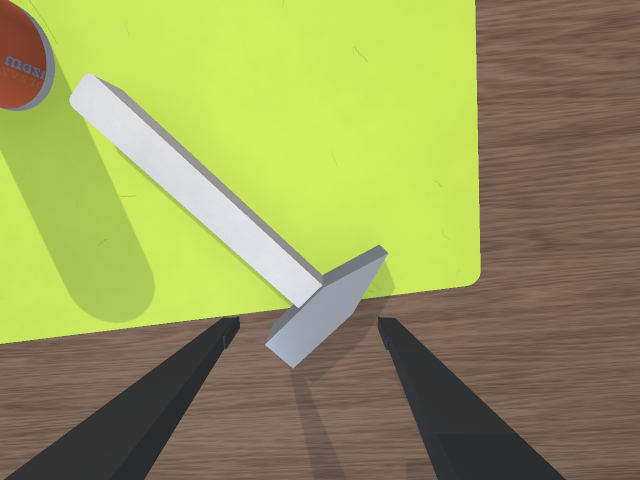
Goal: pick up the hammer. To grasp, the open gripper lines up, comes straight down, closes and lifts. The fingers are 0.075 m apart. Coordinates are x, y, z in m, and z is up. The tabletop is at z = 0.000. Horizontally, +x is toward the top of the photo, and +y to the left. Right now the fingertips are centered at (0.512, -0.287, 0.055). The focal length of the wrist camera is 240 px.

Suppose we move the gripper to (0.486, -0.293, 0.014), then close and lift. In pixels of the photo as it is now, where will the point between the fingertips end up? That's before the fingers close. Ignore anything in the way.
(320, 324)

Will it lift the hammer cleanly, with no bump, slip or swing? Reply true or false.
false

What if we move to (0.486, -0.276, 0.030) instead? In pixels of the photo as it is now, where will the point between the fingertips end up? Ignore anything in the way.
(295, 336)

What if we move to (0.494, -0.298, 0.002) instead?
(327, 307)

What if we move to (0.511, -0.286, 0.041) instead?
(306, 310)

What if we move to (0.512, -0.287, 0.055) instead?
(307, 322)

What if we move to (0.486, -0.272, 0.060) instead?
(279, 369)
